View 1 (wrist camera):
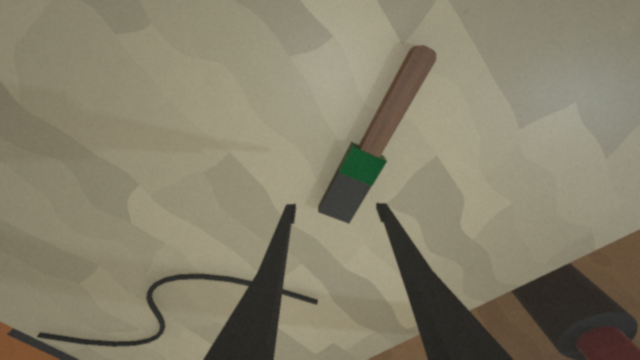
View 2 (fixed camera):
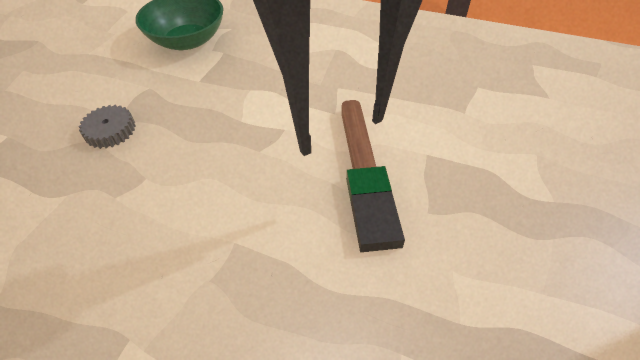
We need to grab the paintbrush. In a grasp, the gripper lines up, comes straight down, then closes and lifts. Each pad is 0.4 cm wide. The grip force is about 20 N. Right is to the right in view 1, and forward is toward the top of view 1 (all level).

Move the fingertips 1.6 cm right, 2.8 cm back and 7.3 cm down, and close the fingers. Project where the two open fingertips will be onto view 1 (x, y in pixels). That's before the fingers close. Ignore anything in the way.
[319, 189] and [374, 189]

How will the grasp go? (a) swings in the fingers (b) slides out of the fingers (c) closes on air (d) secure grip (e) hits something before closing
d

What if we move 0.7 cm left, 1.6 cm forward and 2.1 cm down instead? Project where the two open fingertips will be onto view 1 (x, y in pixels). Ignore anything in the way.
[286, 170] and [361, 169]

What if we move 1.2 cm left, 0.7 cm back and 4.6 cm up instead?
[265, 266] and [367, 265]
